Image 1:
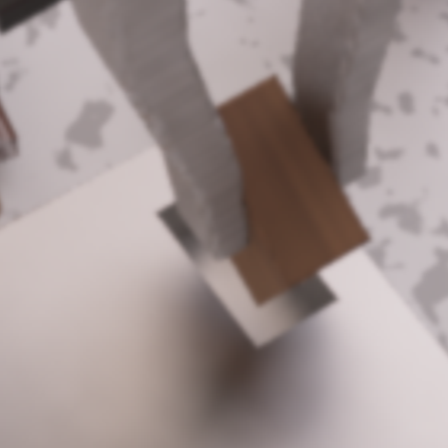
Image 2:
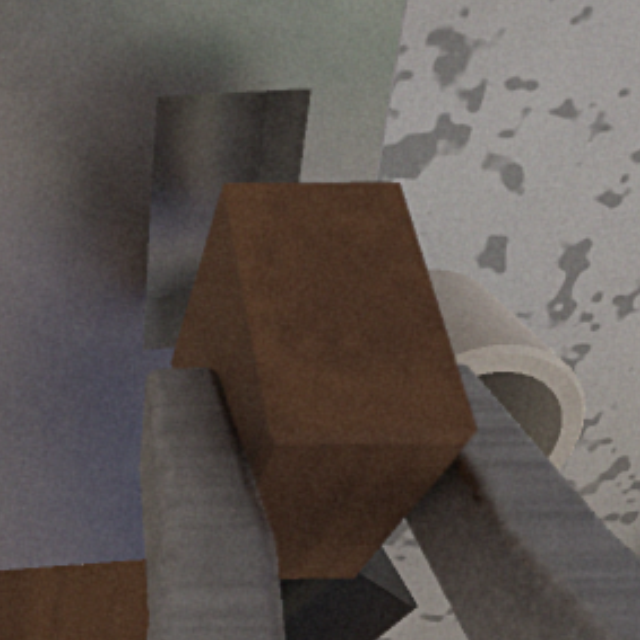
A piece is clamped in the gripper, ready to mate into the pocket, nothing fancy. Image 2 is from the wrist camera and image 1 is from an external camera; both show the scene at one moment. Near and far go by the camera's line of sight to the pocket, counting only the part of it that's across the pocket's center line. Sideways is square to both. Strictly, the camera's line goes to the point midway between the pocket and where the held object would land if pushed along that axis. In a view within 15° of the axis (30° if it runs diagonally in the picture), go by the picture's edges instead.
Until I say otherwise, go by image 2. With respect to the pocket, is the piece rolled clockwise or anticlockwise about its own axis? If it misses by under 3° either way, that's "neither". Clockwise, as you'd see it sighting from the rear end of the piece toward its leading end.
neither

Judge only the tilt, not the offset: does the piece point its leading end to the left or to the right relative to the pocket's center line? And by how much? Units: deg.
Right, 18.3°

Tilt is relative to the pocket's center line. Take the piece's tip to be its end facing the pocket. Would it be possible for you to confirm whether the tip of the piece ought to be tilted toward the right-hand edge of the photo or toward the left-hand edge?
It ought to be tilted toward the left-hand edge.

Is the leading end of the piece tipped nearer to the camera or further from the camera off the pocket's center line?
Nearer

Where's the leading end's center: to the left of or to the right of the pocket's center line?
Right
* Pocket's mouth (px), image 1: [246, 255]
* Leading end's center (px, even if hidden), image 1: [250, 204]
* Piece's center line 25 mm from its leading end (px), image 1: [280, 181]
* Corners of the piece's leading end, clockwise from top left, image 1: [169, 148], [242, 107], [331, 260], [258, 302]
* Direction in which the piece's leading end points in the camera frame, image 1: [-0.18, 0.25, 0.95]
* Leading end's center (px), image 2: [270, 277]
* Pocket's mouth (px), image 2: [221, 227]
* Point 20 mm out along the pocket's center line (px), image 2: [277, 309]
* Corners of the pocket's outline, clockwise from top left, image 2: [157, 96], [311, 88], [278, 341], [142, 350]
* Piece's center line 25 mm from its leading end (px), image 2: [315, 493]
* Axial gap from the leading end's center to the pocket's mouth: 14.6 mm
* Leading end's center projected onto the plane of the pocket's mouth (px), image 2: [231, 220]
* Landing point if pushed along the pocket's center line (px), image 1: [248, 249]
